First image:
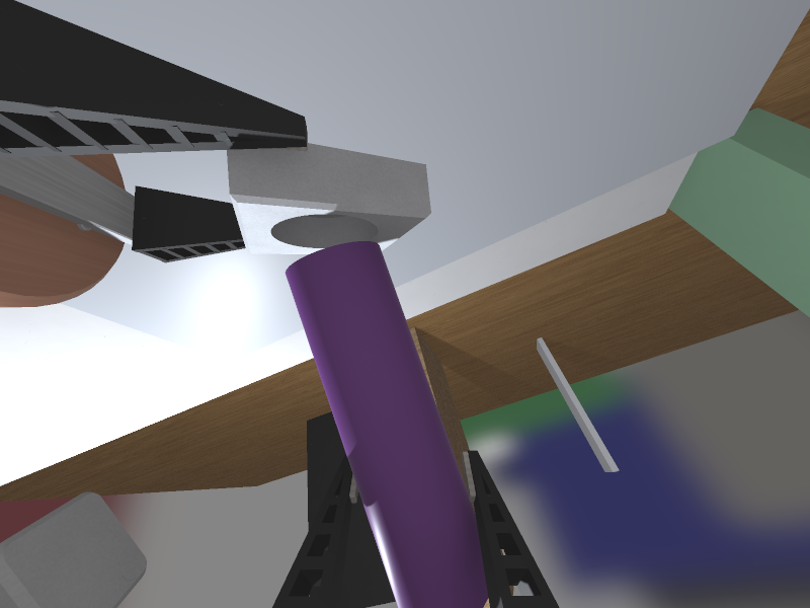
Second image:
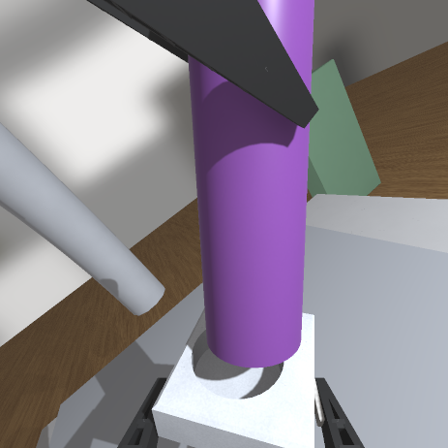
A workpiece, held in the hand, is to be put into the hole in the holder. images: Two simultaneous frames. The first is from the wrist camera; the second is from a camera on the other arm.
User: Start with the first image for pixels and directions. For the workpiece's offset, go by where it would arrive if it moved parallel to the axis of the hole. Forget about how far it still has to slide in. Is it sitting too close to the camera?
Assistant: No
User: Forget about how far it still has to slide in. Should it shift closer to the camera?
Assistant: Yes
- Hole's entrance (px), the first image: (327, 234)
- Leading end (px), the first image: (334, 261)
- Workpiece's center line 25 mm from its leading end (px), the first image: (355, 320)
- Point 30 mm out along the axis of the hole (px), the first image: (333, 312)
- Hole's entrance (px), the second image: (237, 352)
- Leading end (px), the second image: (253, 333)
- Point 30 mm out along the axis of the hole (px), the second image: (238, 297)
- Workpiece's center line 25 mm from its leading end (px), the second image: (252, 277)
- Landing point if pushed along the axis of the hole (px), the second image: (252, 349)
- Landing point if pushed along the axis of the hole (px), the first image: (332, 239)
